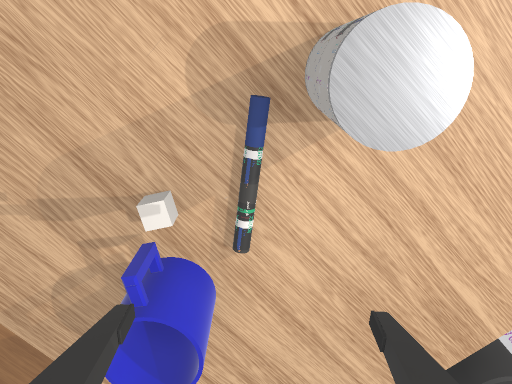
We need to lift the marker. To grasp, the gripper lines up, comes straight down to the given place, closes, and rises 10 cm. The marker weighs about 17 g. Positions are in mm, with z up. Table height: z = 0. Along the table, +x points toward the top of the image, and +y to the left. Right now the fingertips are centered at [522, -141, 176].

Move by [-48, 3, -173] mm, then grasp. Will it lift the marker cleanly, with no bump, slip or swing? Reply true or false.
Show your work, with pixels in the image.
Open fingertips: [197, 230] and [307, 234]
Their height above the table: 3 mm
Way in: clear.
The fingers overlap it by 13 mm from their tips.
Width at the pads: 15 mm
Once gripped, the pads press on it head-on.
Weight: about 17 g
Center of mass: [250, 178], 55 mm horizontally from the middle of where it's gripped
The pads can hold that.
Answer: true

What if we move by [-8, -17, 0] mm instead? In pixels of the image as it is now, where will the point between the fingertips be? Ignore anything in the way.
[290, 329]

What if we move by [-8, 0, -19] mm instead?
[253, 300]

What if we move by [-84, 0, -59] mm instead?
[254, 356]

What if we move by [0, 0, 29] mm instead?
[250, 366]

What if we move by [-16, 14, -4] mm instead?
[221, 335]

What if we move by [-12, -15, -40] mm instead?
[280, 283]

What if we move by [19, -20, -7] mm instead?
[299, 268]

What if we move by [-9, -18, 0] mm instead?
[293, 330]
